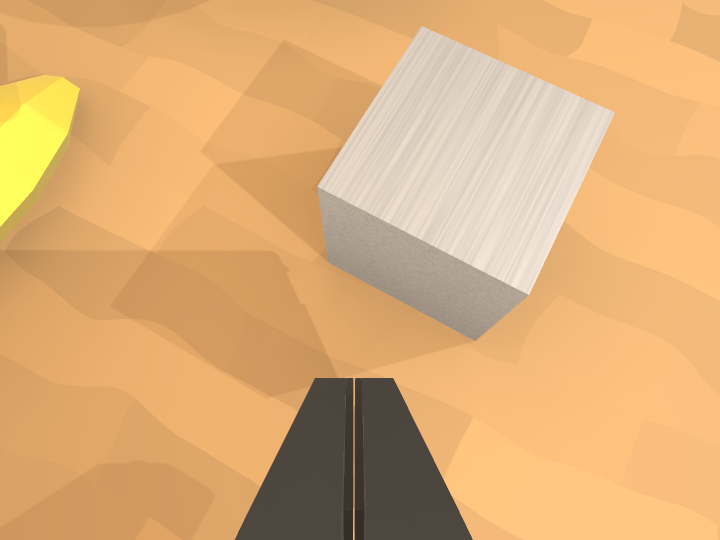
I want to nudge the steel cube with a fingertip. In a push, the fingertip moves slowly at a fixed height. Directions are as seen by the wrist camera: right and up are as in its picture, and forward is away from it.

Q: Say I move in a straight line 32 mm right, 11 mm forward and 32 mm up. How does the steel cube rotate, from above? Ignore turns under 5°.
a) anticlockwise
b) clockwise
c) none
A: a
